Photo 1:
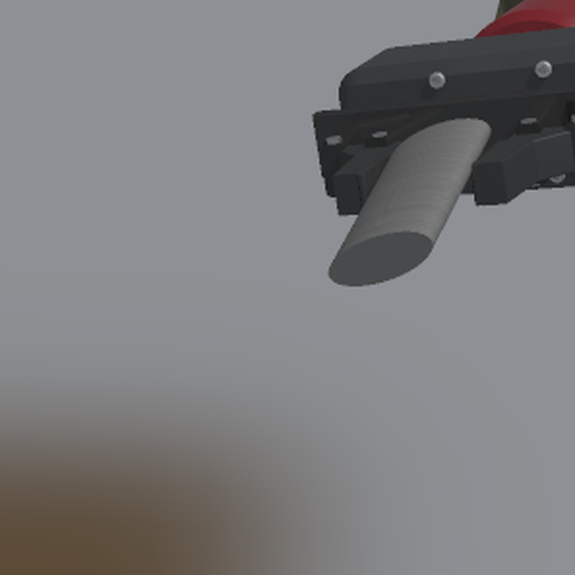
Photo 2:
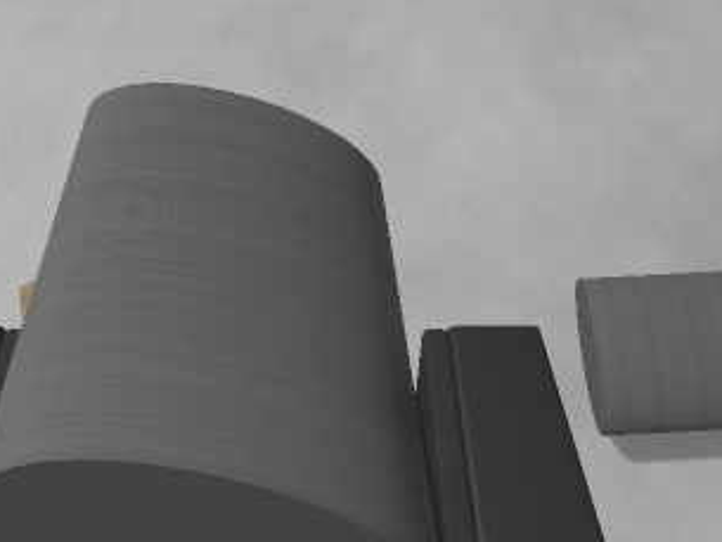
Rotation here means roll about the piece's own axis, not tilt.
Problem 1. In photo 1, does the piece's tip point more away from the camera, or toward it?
toward
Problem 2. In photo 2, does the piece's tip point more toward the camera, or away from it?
away
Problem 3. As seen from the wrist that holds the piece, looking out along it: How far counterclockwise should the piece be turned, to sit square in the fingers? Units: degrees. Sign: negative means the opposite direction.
18.1
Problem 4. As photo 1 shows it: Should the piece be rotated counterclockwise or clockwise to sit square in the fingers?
clockwise
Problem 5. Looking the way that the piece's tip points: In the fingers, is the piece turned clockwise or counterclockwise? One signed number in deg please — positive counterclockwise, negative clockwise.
-18.1
